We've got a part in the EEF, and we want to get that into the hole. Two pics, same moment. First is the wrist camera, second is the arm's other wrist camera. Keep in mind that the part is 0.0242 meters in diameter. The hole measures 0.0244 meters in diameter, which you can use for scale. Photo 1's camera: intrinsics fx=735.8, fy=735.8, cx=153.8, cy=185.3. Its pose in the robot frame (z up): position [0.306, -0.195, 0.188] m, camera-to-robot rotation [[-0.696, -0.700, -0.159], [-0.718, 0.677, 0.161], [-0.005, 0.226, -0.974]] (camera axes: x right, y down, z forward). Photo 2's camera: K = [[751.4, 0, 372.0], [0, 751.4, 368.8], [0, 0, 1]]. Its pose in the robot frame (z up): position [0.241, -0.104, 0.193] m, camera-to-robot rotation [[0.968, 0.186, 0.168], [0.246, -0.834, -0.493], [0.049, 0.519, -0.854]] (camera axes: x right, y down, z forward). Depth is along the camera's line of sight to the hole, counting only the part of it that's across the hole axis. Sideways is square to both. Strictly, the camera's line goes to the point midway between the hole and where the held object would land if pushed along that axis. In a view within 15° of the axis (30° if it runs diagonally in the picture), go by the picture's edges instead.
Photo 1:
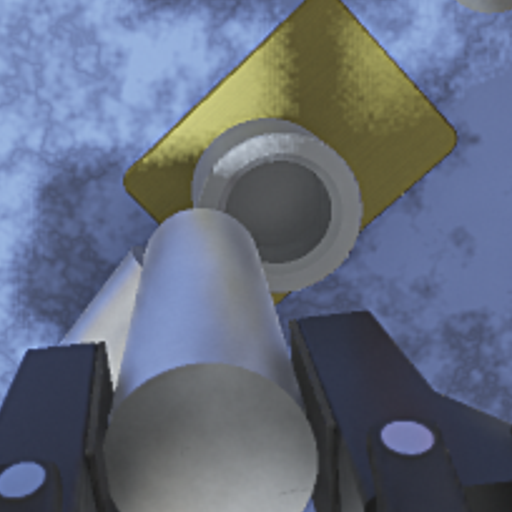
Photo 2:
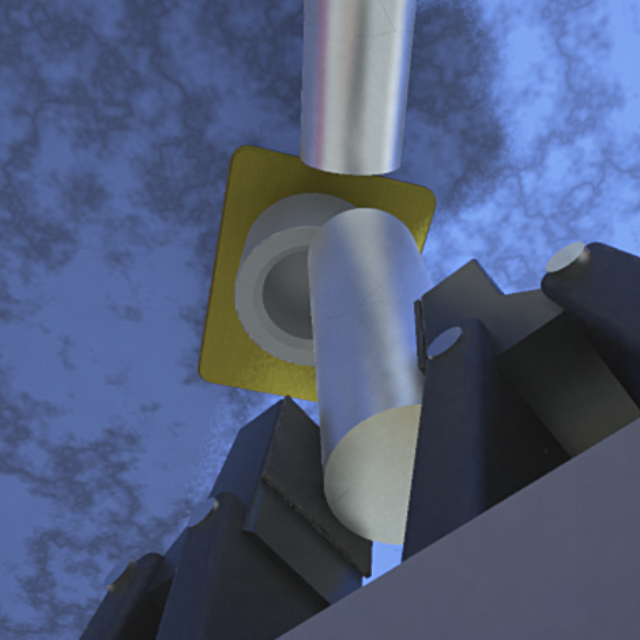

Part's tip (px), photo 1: (201, 264)
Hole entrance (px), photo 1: (279, 215)
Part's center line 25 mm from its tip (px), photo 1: (203, 306)
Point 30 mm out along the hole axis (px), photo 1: (305, 257)
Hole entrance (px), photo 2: (312, 300)
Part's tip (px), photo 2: (363, 261)
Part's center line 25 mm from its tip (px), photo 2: (375, 313)
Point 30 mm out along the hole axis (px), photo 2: (309, 363)
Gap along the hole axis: 14 mm
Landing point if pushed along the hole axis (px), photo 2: (360, 238)
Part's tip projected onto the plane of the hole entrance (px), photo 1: (197, 244)
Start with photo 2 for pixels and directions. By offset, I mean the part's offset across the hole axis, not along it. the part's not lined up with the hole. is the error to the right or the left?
to the right
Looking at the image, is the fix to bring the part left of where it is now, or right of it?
The fix is to bring it left.
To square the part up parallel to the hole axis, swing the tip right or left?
Right
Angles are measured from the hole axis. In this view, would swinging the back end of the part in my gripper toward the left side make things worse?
No
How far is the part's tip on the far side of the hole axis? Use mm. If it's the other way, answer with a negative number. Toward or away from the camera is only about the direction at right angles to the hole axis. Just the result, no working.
-16
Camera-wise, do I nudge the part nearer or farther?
farther
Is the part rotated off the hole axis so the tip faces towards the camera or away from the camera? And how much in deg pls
0°
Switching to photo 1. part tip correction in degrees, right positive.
-2
